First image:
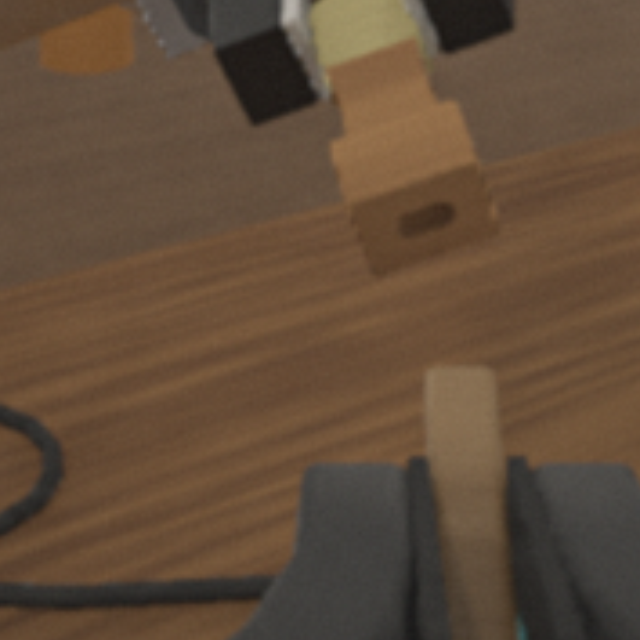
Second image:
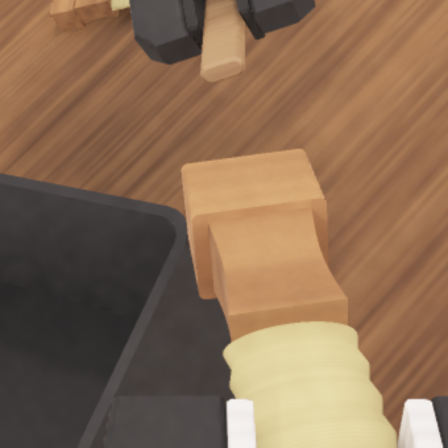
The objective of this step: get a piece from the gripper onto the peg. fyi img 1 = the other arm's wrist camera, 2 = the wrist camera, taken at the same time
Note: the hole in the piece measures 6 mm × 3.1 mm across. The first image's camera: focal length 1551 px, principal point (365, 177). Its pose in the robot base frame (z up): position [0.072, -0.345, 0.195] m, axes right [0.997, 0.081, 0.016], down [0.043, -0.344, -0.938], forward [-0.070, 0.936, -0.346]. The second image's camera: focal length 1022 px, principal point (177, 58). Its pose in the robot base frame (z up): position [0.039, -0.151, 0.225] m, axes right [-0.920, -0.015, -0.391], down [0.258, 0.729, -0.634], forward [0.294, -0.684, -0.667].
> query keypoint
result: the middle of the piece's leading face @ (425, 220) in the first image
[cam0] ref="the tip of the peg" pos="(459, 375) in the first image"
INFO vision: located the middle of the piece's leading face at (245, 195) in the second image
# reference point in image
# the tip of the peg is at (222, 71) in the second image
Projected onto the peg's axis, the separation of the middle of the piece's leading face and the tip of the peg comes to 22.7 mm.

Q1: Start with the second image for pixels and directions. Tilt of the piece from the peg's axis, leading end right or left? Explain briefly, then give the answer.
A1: Leading end at (245, 195)
30 mm back along its center line: (309, 407)
If it were straight, that would be at (246, 425)
The difference has a component of 62.0 px right
At about 12.97 px/mm, that's 62.0 / 12.97 = 4.8 mm
Its rear end leans asin(4.8 / 30) = 9° that way, so its leading end points left
So: left
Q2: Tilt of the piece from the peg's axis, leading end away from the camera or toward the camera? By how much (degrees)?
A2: away, 3°
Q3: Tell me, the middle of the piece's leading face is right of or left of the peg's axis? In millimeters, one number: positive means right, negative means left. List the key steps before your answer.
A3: Leading end at (245, 195), peg at (222, 71)
Gap along the axis ≈ 22.7 mm
Pushed straight on, it lands at (245, 85)
Its miss has a component of 23.1 px right
Scale that way ≈ 8.17 px/mm
Offset = 23.1 / 8.17 = 2.8 mm
So: 2.8
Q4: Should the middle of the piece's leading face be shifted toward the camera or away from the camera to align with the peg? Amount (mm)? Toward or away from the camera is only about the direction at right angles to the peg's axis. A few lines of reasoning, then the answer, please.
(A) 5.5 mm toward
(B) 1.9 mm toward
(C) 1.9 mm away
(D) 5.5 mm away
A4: The second image: leading end at (245, 195), peg at (222, 71)
The first image: leading end at (425, 220), peg at (459, 375)
Let g be the gap along the axis, d the offset away from the second image's camera, and s the offset to the right in the second image
s ≈ 2.8 mm
In the second image it looks 12.7 mm out along the axis: 0.49 g + 0.87 d - 0.02 s = 12.7
In the first image it looks 14.3 mm out along the axis: 0.71 g - 0.67 d - 0.2 s = 14.3
Solving: g = 22.7 mm, d = 1.9 mm
So: B
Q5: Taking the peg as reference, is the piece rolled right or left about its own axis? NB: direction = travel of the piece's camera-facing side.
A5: right
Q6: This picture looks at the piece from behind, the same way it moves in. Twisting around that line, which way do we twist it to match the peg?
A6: Counterclockwise.
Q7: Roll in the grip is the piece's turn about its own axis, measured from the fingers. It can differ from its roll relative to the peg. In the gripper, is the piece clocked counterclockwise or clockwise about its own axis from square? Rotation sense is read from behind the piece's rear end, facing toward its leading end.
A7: counterclockwise
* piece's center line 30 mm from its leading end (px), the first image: (369, 45)
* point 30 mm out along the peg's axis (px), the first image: (444, 148)
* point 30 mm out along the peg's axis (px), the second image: (216, 224)
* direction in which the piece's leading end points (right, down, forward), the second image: [-0.10, -0.42, 0.90]
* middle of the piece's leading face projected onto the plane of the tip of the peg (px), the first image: (433, 400)
